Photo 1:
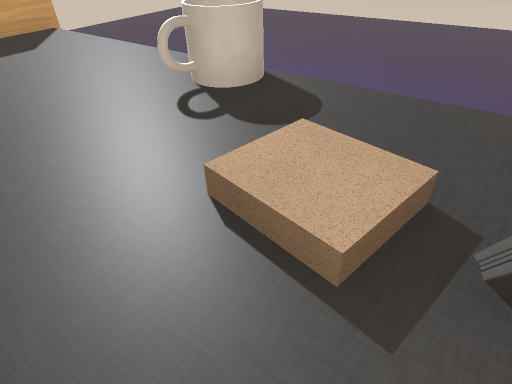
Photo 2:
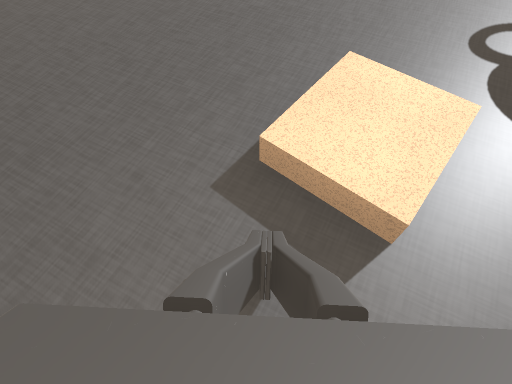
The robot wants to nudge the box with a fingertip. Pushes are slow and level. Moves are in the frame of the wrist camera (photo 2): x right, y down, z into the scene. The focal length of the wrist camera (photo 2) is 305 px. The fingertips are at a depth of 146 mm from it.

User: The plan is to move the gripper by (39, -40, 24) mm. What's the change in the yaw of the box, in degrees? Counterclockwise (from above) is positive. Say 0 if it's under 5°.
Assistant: 0

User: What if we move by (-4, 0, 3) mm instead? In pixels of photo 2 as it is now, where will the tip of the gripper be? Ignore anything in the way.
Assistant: (257, 250)

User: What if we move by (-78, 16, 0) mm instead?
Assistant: (104, 284)
